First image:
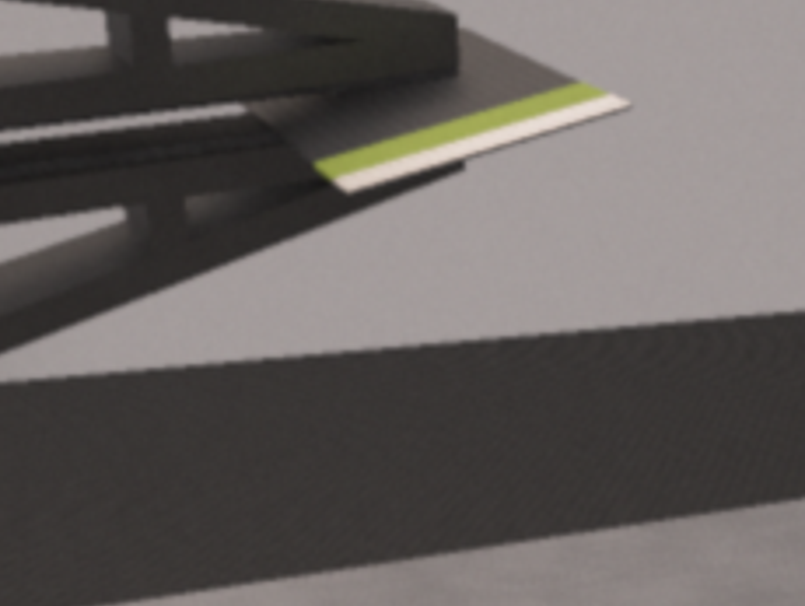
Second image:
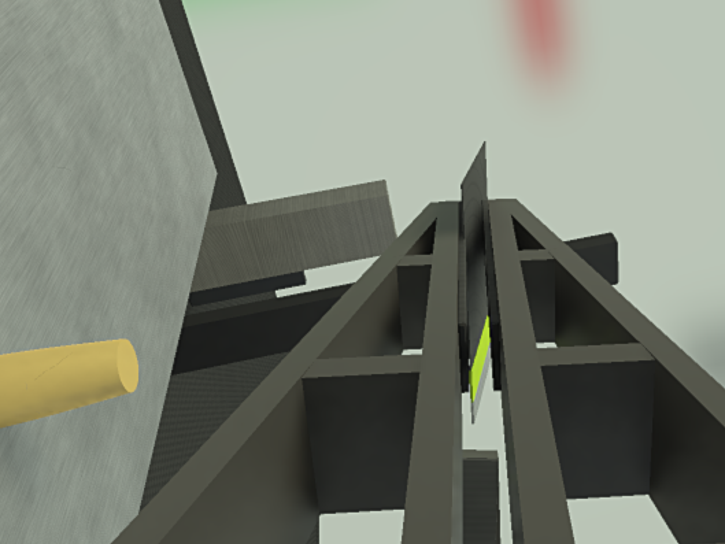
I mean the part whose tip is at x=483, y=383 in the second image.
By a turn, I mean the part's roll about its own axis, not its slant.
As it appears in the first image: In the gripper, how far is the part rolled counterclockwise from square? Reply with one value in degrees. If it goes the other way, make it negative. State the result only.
10
